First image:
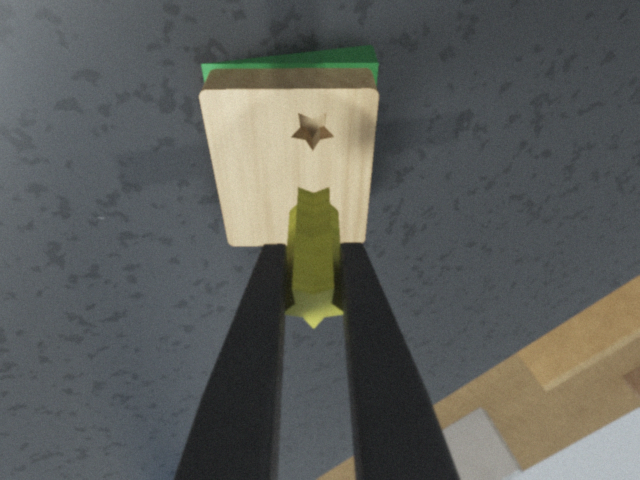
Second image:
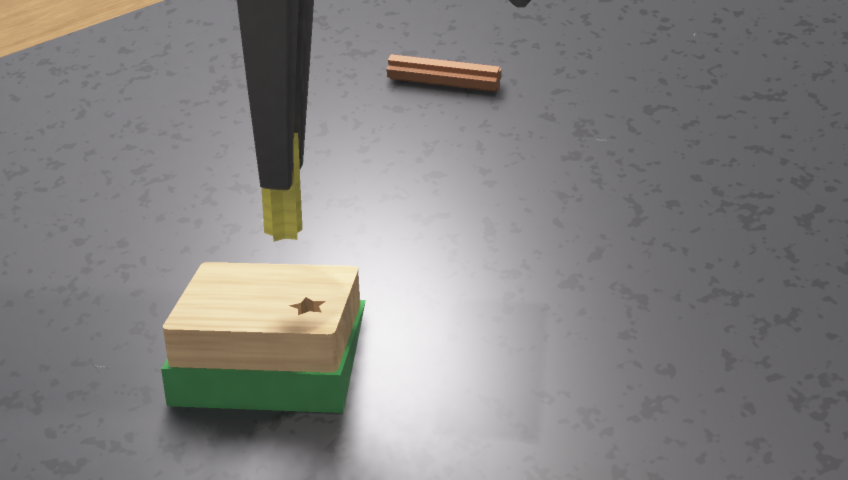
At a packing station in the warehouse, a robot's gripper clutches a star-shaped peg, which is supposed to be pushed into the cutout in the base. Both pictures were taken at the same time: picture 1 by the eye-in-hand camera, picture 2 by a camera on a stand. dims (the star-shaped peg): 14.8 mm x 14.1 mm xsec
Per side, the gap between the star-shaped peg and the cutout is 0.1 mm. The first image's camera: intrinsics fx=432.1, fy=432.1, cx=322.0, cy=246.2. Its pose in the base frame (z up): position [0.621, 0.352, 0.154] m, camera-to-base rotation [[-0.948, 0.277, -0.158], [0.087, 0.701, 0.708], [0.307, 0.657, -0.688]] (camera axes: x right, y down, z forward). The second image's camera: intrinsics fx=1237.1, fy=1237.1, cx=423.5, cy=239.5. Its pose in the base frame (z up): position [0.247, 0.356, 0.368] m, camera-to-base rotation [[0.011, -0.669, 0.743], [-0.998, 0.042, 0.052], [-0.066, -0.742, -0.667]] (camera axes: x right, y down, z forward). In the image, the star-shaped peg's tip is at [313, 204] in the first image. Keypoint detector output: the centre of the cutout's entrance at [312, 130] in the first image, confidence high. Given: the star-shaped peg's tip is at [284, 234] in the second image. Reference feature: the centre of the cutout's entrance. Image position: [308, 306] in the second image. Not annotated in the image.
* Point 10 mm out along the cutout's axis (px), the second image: [306, 283]
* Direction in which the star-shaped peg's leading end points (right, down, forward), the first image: [-0.01, -0.67, 0.74]
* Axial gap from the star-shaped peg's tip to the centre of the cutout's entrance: 3.12 cm
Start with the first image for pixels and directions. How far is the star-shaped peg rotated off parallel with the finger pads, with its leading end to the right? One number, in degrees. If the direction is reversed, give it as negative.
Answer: 1
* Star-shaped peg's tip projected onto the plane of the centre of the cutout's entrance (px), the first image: [312, 148]
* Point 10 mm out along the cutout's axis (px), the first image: [312, 146]
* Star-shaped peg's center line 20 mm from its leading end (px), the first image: [313, 249]
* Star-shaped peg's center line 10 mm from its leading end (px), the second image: [282, 210]
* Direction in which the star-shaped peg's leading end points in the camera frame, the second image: [0.00, 0.91, 0.42]
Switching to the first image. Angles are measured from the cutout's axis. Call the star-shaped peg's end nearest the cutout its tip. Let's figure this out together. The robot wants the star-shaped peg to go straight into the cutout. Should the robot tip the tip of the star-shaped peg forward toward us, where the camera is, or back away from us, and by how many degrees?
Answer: Forward toward us, 2 degrees.
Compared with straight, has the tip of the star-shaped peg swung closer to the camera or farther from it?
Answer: farther
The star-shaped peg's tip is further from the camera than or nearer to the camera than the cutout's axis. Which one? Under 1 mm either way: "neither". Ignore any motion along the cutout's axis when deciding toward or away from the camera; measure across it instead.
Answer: Further
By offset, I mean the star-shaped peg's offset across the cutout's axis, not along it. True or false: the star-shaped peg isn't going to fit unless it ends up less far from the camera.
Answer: True
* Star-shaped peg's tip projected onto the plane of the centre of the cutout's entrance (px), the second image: [290, 305]
